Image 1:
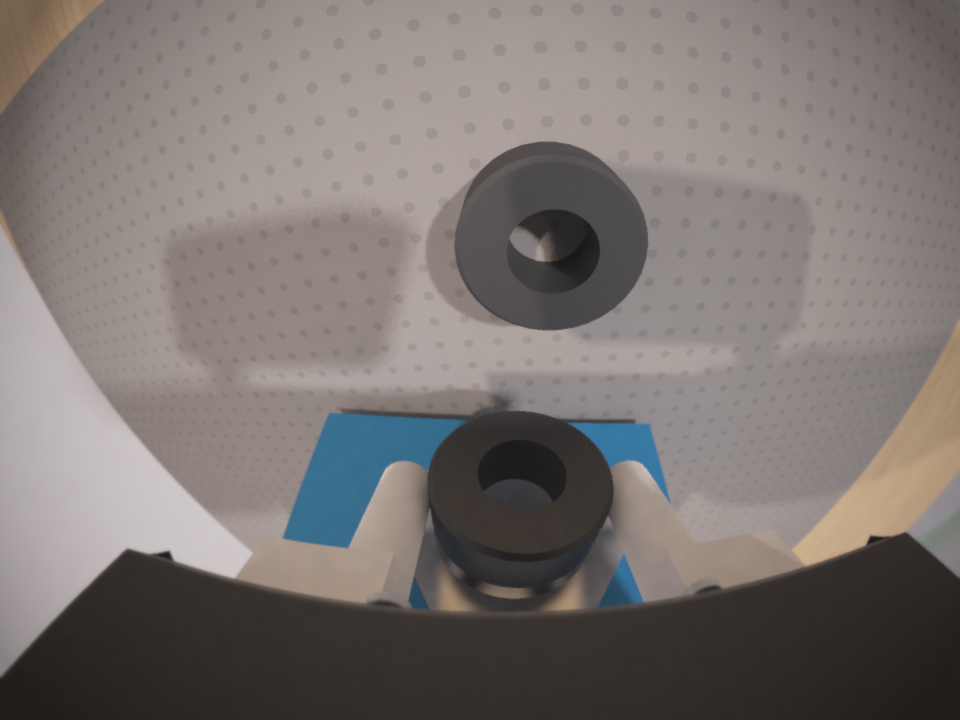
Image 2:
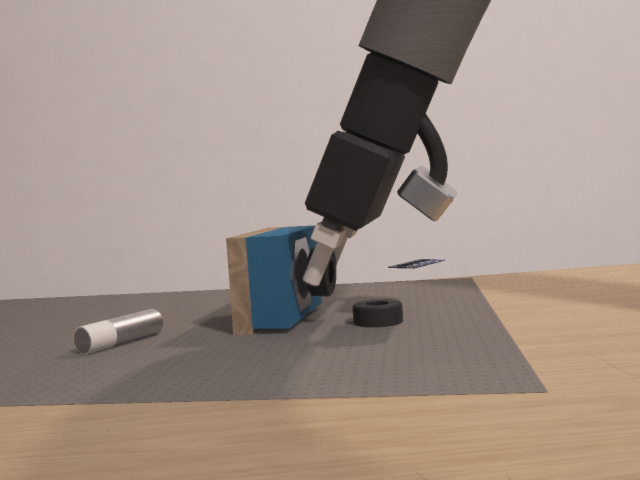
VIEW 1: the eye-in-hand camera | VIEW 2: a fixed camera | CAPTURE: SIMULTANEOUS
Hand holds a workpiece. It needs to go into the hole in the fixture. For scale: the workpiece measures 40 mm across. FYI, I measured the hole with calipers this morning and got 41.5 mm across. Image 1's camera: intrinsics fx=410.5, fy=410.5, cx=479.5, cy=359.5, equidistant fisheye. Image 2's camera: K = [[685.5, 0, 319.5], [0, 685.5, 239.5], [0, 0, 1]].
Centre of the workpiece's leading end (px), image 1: (516, 510)
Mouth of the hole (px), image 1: (514, 522)
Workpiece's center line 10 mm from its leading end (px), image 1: (520, 487)
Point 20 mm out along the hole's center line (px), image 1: (519, 481)
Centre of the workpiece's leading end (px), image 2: (313, 271)
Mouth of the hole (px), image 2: (303, 273)
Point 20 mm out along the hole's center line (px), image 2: (326, 272)
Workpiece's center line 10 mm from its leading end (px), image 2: (324, 271)
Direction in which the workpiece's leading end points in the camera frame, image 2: [-0.96, 0.00, 0.26]
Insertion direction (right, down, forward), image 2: [-0.97, 0.04, 0.24]
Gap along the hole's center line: 8 mm
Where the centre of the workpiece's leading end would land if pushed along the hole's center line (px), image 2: (303, 272)
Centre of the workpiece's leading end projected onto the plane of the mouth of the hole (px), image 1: (514, 526)
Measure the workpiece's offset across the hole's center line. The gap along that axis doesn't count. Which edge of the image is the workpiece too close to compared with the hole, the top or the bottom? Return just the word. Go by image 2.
top
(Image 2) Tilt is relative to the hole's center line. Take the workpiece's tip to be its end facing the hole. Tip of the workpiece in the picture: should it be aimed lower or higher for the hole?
lower
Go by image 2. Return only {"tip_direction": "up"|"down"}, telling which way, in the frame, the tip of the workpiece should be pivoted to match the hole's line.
{"tip_direction": "down"}
